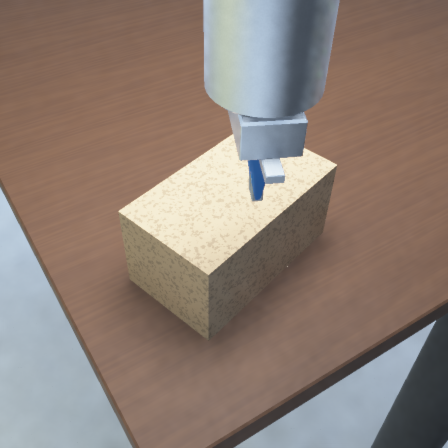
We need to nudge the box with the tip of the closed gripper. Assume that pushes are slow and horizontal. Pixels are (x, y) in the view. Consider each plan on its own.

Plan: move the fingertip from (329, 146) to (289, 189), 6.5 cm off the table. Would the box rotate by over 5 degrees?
Yes.

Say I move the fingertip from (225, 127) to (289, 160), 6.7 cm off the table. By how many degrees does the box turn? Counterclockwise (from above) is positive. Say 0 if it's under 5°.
-25
